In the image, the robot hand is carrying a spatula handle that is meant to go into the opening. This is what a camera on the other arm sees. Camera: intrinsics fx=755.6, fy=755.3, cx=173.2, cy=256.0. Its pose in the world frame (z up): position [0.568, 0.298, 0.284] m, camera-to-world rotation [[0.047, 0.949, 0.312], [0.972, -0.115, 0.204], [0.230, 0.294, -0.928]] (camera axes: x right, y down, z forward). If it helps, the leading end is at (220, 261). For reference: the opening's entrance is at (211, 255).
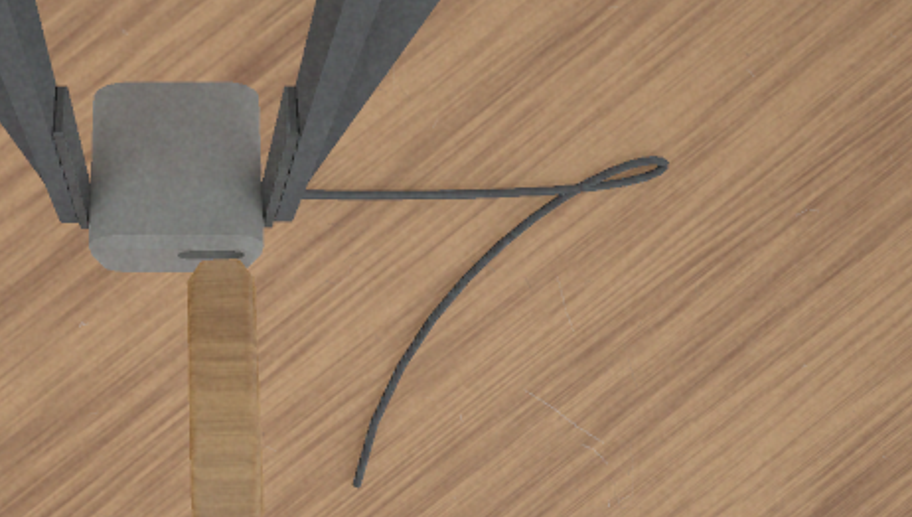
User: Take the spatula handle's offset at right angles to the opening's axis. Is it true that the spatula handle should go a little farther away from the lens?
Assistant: Yes
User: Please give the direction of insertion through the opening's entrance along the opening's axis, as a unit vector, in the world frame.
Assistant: [-0.82, 0.17, -0.54]
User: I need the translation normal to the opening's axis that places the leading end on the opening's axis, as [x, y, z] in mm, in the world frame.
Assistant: [6.8, 0.9, -10.1]
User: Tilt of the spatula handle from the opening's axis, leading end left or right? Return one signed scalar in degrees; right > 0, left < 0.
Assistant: -0.6
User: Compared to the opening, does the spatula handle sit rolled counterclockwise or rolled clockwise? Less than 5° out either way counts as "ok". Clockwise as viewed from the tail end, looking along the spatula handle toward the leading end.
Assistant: Counterclockwise
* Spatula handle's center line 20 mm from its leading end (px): (223, 360)
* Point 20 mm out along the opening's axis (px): (212, 345)
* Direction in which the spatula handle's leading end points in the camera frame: [-0.01, -0.96, 0.27]
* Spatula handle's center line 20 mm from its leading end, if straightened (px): (221, 360)
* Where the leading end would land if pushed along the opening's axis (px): (219, 238)
